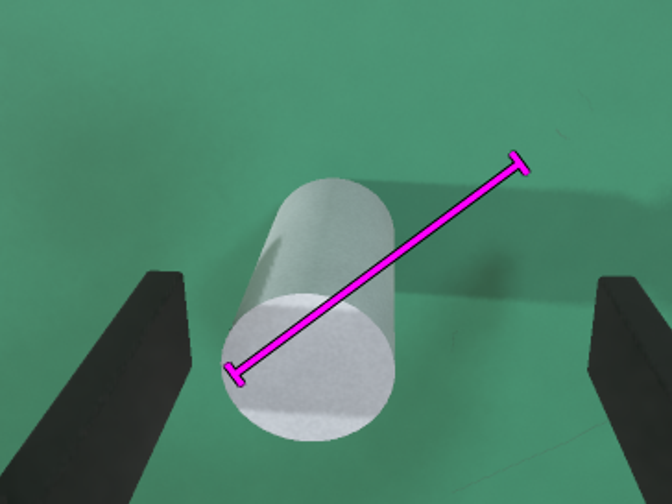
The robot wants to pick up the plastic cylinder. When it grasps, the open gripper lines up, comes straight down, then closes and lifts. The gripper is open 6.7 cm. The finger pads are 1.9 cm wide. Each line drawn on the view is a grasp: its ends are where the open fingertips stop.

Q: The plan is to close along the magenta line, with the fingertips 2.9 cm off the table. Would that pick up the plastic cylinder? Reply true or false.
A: true
